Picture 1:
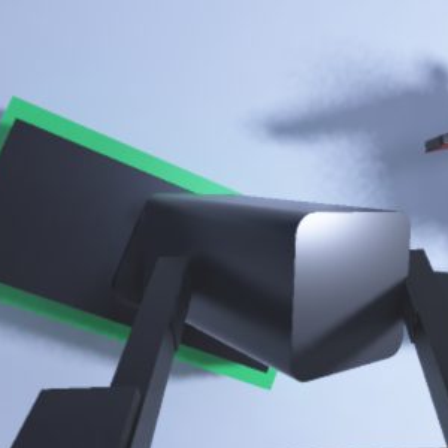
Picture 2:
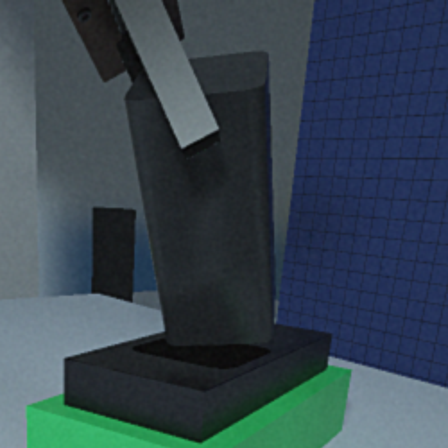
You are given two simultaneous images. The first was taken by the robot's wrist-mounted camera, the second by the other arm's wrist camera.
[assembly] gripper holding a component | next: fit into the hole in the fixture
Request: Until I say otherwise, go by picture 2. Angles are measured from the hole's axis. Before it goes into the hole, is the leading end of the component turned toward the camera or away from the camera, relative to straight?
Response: away
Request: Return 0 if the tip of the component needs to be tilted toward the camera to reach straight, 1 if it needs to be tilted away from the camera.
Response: 0
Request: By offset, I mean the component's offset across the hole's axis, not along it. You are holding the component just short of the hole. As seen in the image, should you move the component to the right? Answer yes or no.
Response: No
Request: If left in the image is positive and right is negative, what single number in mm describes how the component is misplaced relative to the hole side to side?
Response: -5.9 mm
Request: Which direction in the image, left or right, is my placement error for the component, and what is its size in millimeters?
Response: Right, 5.9 mm
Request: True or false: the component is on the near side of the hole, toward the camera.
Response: True
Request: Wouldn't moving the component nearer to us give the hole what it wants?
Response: No
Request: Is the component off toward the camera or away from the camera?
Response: toward the camera
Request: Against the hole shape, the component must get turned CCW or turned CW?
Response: CW
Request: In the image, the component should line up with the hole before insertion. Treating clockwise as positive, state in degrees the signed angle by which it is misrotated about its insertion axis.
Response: -23.1°
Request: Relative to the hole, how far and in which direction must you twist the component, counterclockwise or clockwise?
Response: Twist it 23.1° clockwise.
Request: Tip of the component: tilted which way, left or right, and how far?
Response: 9.3° to the right
